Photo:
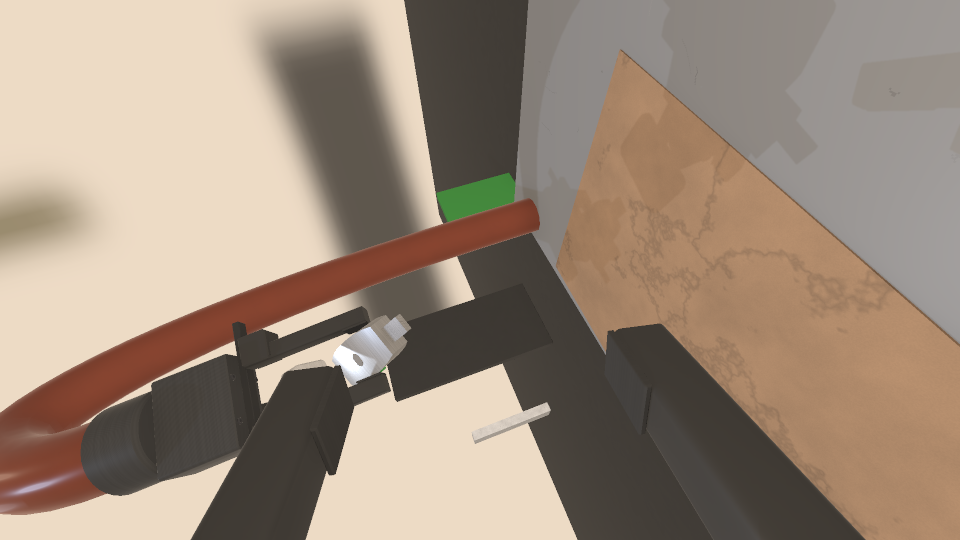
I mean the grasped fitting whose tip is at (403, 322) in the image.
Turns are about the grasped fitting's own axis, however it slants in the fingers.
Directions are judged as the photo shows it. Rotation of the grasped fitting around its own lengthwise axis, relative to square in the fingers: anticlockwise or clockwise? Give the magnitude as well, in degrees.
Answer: 26° anticlockwise
